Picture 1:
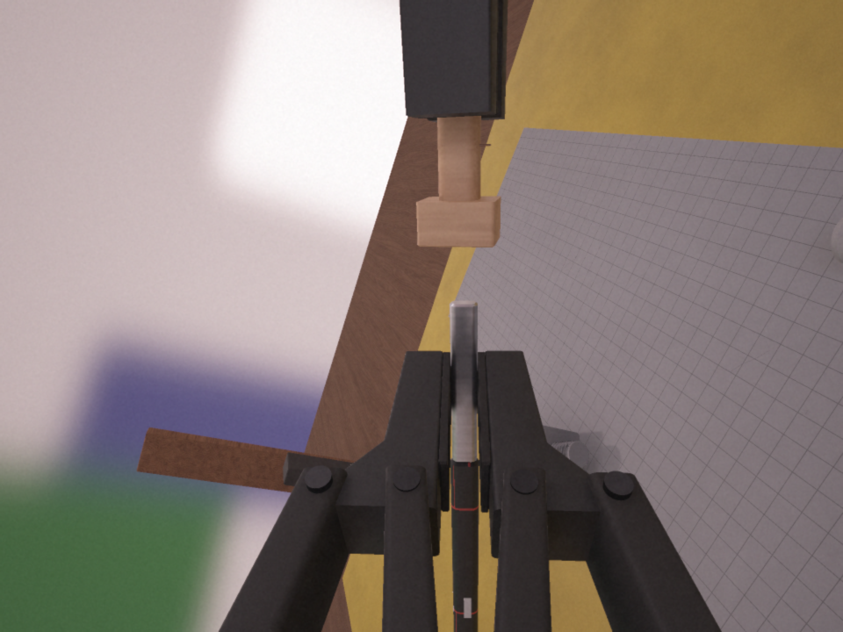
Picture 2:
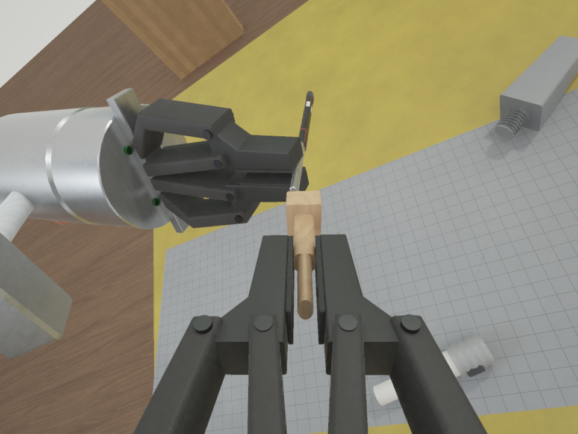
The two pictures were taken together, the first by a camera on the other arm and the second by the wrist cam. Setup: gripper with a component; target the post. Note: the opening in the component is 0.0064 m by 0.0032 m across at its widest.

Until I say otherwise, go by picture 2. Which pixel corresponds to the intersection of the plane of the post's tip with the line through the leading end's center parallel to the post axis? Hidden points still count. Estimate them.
(305, 190)
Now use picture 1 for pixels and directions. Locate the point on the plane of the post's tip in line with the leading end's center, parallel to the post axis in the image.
(460, 293)
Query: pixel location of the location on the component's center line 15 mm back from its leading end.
(459, 170)
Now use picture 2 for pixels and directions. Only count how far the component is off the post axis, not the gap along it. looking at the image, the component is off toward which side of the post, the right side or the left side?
the right side
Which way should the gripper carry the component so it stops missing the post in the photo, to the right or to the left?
It should carry it to the left.
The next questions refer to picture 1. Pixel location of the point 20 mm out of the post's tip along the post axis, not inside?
(463, 210)
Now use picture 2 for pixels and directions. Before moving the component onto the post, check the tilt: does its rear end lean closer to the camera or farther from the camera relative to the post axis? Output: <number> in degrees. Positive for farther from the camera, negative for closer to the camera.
-1
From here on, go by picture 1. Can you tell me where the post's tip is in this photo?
(463, 302)
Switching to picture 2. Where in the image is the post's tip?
(293, 193)
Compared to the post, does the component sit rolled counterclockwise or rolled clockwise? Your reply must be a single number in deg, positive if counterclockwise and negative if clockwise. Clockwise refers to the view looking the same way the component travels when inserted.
-9
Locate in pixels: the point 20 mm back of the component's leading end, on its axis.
(304, 241)
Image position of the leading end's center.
(303, 207)
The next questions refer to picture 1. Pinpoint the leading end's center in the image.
(460, 241)
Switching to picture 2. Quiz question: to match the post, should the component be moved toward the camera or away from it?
Away from it
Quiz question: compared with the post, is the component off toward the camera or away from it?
Toward it
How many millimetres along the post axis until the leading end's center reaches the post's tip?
12 mm
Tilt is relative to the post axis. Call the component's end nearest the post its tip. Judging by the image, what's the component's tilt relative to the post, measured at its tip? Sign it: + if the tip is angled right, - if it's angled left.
-5°
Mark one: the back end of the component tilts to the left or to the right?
right
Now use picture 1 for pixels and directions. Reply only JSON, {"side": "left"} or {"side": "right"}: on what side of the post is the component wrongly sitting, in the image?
{"side": "left"}
